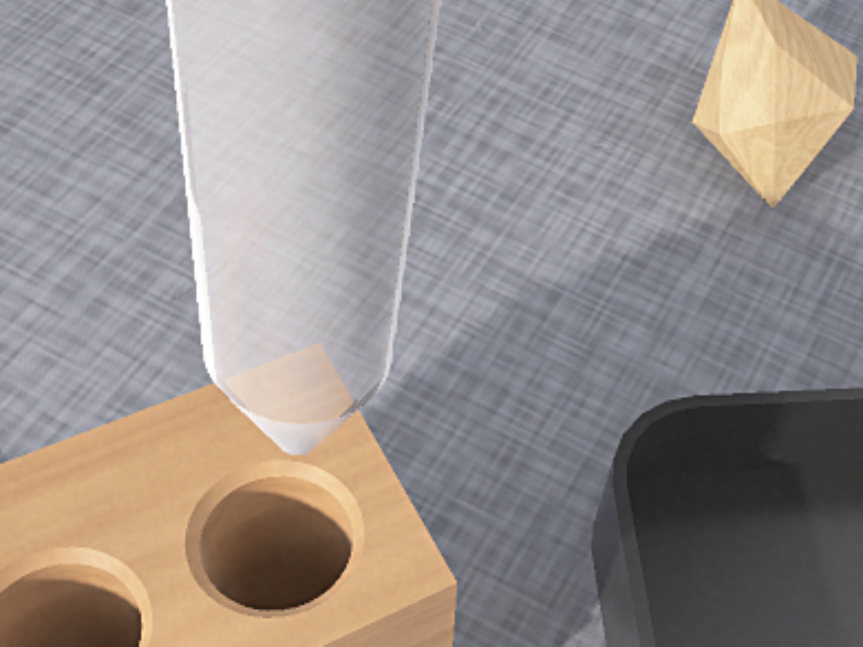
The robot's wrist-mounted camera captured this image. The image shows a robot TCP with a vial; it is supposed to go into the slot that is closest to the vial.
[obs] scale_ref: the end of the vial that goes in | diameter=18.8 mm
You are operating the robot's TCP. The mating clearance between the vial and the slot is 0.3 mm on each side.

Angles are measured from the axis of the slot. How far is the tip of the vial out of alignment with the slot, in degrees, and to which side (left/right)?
6 degrees, left

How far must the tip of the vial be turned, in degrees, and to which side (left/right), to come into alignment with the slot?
6 degrees, right

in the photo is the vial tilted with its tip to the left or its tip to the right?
left

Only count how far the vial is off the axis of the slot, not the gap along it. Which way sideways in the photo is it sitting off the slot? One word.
right

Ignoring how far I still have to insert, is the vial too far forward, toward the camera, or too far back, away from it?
It's too far back.
